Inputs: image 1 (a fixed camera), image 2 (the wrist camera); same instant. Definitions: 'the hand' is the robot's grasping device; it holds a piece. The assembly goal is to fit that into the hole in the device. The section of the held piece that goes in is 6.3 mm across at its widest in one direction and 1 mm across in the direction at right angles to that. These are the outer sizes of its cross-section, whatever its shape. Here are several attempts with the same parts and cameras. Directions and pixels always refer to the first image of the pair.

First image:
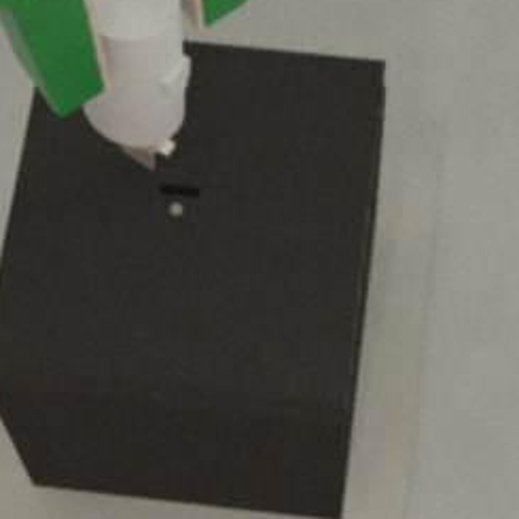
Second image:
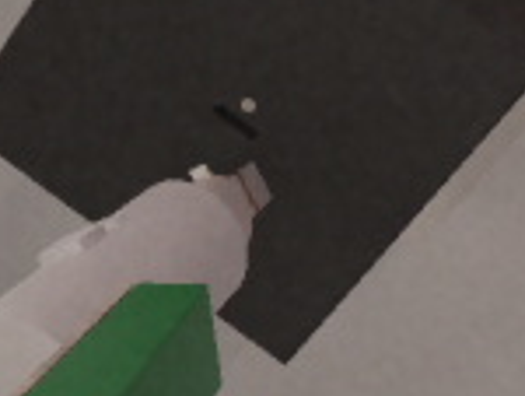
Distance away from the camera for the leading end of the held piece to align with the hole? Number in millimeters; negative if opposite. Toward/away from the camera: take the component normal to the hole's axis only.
-7.3
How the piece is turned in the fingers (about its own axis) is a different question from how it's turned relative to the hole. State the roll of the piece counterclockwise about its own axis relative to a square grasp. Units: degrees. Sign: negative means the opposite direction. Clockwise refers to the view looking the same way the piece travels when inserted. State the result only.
21
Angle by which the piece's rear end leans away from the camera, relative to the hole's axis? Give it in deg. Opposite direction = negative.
-5
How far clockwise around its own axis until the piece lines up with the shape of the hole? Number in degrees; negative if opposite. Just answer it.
-27
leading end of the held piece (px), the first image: [139, 158]
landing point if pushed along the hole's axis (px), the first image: [139, 159]

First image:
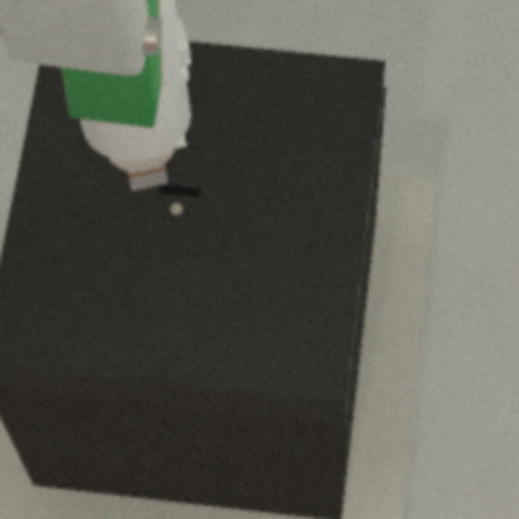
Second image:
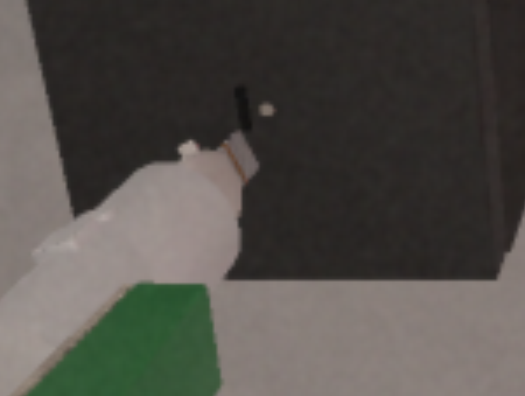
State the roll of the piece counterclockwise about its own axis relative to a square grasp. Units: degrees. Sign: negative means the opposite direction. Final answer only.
20
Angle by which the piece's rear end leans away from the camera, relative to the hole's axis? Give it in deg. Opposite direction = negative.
1
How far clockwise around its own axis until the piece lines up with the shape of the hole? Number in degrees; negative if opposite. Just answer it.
20
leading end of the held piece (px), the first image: [149, 184]
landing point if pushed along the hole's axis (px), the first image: [151, 193]

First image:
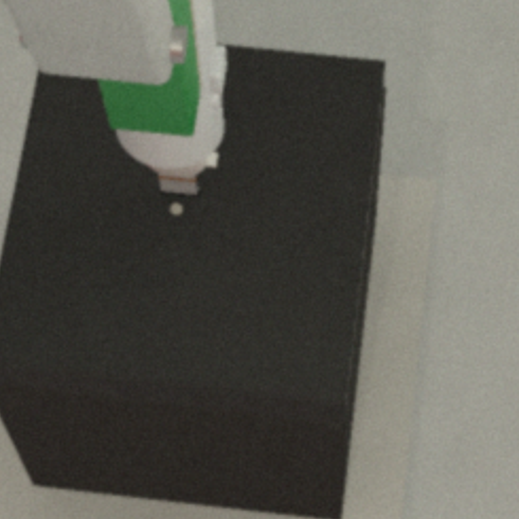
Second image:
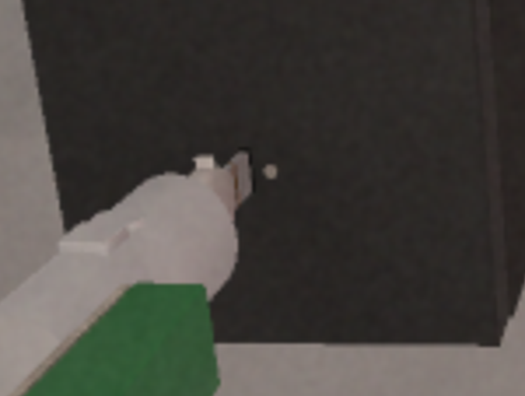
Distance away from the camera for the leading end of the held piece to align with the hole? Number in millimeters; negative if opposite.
0.0
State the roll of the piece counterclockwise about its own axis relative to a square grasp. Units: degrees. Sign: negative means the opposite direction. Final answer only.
0
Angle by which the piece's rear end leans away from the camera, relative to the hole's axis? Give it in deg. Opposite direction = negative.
0
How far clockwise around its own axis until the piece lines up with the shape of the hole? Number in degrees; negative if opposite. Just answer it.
0
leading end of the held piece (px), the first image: [179, 190]
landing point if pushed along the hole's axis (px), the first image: [179, 190]
